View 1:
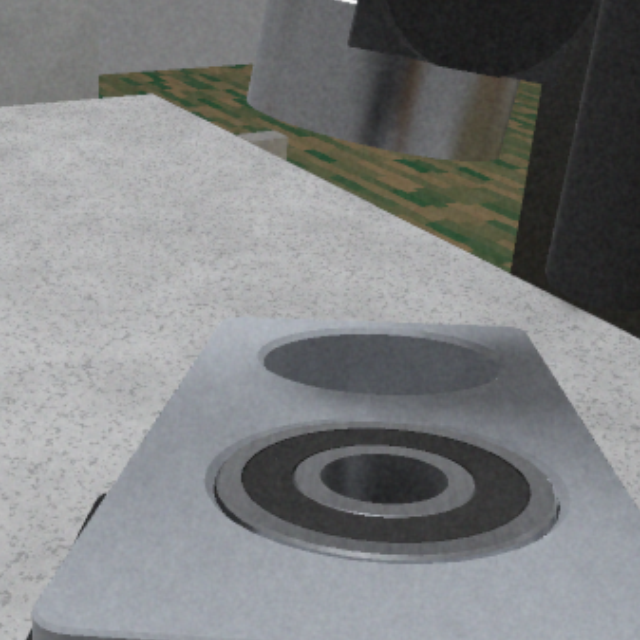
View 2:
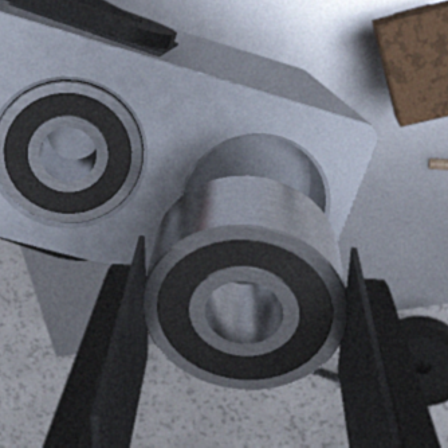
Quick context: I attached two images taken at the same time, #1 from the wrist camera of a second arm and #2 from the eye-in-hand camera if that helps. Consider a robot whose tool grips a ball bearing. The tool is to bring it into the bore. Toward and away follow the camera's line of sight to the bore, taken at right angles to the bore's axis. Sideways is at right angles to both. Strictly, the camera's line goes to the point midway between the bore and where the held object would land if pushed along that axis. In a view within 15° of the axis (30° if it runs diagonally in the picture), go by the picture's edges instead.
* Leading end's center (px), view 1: x=372, y=125
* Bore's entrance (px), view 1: x=380, y=356
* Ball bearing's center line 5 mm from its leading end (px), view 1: x=382, y=83
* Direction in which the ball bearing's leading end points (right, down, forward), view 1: [-0.20, 0.94, 0.28]
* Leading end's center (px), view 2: x=245, y=256
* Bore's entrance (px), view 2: x=255, y=206
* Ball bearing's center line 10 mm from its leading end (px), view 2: x=244, y=295
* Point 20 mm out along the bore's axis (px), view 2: x=273, y=249
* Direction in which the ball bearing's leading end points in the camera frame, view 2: [0.10, -0.40, 0.91]
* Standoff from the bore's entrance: 30.6 mm
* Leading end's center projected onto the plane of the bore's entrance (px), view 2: x=222, y=188
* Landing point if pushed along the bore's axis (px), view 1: x=365, y=373
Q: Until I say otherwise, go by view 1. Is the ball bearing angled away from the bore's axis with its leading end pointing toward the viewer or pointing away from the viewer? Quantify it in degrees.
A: 6.3° away
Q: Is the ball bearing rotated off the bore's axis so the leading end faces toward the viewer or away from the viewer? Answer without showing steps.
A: Away
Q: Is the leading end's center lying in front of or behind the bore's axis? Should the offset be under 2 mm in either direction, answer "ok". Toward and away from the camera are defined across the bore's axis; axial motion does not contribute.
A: In front
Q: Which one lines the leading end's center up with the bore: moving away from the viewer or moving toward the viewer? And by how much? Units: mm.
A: 8.0 mm away
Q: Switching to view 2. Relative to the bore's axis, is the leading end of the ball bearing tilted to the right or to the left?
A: Right
